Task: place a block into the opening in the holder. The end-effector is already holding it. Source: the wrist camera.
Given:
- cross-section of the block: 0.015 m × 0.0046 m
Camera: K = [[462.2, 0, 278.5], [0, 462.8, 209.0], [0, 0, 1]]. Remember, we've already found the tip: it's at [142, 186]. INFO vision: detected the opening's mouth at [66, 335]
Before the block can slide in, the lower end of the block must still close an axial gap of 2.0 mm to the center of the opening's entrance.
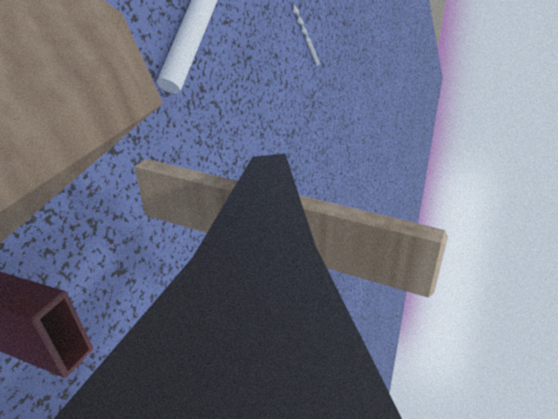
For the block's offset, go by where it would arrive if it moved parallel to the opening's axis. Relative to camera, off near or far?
Far
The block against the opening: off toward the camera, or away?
away
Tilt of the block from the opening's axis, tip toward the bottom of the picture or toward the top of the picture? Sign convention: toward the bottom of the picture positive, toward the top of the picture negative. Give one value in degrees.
-4.4
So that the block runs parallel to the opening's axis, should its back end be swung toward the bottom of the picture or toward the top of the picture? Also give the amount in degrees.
4.4° up
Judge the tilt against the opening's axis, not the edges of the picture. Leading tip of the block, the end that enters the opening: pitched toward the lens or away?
Toward the lens
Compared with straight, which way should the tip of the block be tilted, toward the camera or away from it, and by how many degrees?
Away from the camera, 4.9°
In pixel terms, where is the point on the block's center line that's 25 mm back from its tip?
[223, 208]
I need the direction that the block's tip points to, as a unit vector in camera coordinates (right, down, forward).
[-0.91, -0.23, 0.36]
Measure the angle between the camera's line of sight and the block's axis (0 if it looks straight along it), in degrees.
52.6
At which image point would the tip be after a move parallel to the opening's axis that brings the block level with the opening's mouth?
[137, 186]
